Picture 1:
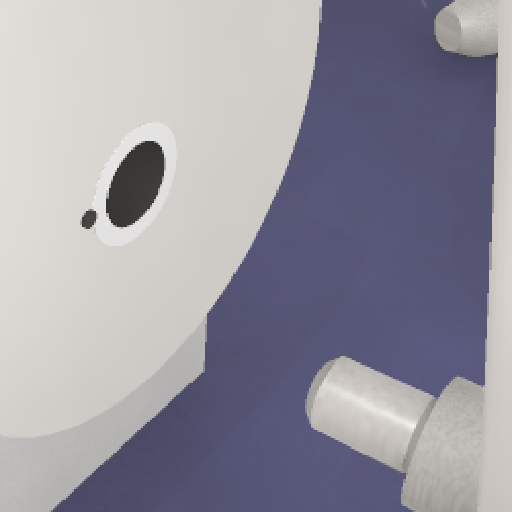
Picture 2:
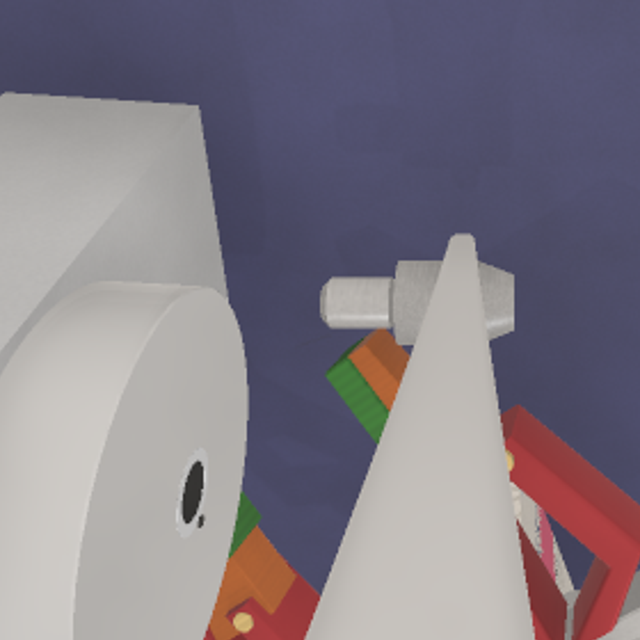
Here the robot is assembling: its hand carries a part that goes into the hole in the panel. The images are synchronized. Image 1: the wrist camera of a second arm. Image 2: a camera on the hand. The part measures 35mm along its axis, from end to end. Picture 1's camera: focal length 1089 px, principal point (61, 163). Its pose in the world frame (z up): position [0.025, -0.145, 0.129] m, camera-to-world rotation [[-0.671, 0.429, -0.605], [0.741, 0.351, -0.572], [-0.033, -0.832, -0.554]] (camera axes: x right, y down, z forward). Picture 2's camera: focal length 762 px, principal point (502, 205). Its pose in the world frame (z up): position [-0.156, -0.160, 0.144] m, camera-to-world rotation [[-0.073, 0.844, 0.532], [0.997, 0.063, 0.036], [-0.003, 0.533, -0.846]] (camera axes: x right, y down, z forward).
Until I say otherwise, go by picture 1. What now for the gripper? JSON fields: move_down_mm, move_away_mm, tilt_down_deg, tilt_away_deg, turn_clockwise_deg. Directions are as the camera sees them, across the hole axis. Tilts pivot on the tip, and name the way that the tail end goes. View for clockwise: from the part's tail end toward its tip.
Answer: {"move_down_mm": -10.9, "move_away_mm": -32.5, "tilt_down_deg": 3, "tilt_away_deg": -3, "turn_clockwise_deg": 0}
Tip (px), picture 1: (318, 387)
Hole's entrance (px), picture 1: (136, 184)
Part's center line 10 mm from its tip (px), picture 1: (398, 425)
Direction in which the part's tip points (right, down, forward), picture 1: [-0.79, -0.32, 0.53]
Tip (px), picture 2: (324, 302)
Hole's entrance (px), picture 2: (193, 491)
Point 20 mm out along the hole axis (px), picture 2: (317, 497)
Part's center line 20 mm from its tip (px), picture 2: (431, 302)
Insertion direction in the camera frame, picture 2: [-1.00, -0.06, -0.04]
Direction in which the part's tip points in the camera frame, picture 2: [-1.00, 0.00, 0.00]
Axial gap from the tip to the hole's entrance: 15.7 mm
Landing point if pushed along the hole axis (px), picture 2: (238, 297)
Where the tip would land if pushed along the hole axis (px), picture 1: (210, 329)

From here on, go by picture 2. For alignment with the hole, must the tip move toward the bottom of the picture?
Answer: Yes

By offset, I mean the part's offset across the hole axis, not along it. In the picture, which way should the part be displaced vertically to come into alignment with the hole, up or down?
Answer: Down

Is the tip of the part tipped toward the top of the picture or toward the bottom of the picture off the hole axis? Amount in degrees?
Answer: 3° down
